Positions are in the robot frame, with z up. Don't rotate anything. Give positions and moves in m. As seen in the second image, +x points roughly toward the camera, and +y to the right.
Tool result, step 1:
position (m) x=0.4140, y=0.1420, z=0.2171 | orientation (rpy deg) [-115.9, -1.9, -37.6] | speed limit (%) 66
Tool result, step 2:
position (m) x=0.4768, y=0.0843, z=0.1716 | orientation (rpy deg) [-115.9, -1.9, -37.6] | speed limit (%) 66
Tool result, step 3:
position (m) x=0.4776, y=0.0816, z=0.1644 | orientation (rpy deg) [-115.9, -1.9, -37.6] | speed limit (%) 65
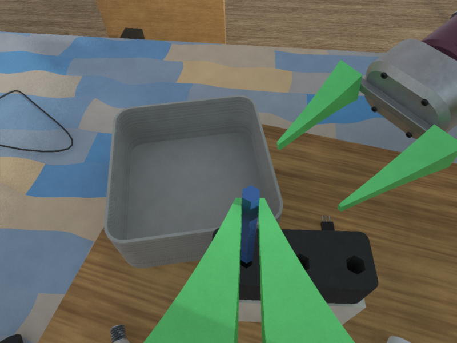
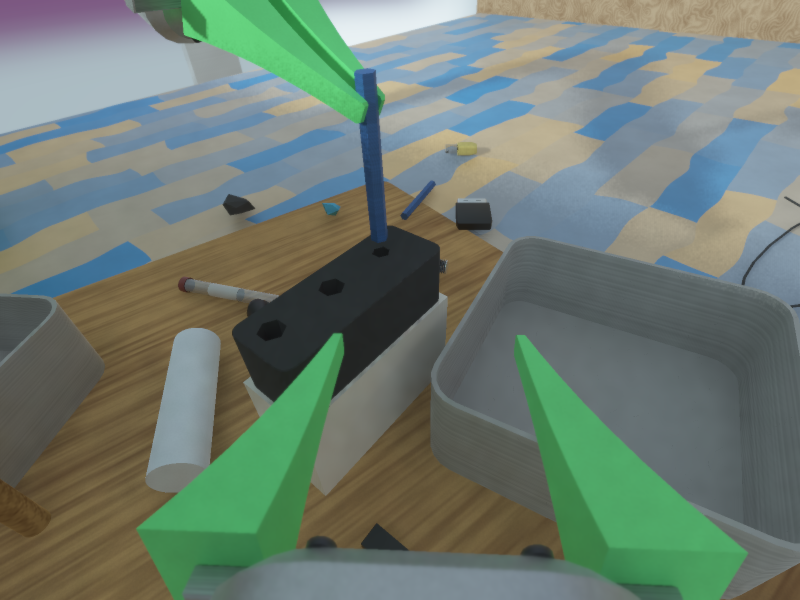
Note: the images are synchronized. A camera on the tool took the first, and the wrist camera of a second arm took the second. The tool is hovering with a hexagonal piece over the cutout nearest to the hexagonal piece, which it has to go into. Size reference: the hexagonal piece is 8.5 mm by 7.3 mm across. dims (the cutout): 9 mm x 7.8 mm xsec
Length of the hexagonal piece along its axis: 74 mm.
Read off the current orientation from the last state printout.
[-115.9, -1.9, -37.6]

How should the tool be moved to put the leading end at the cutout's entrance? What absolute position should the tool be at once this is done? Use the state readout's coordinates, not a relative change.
x=0.4777, y=0.0817, z=0.1563

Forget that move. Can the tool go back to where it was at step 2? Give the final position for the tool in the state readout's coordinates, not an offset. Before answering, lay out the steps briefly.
Now at x=0.4776, y=0.0816, z=0.1644
Move by x=-0.0008, y=0.0027, z=0.0072
x: 0.4776 - 0.0008 = 0.4768
y: 0.0816 + 0.0027 = 0.0843
z: 0.1644 + 0.0072 = 0.1716
Final answer: x=0.4768, y=0.0843, z=0.1716
